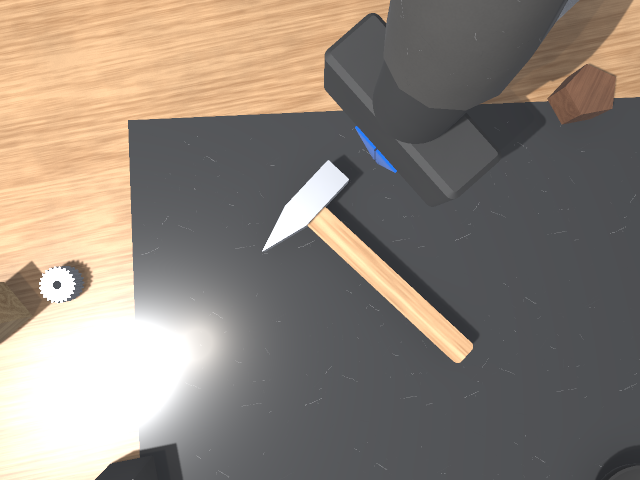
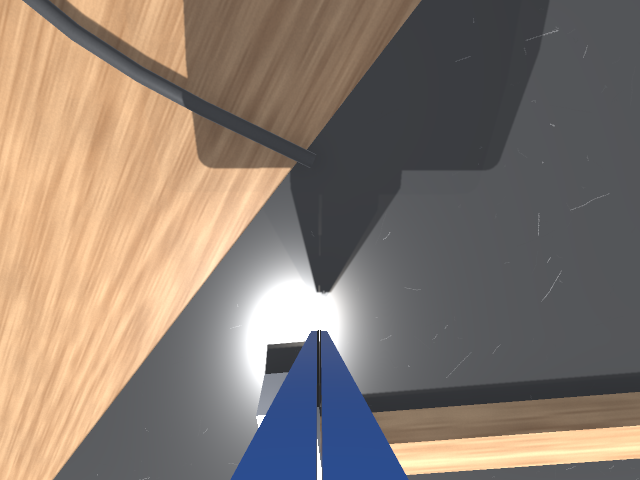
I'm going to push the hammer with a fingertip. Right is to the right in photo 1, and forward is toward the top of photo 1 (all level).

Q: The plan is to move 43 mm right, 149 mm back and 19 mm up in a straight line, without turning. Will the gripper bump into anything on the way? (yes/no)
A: no
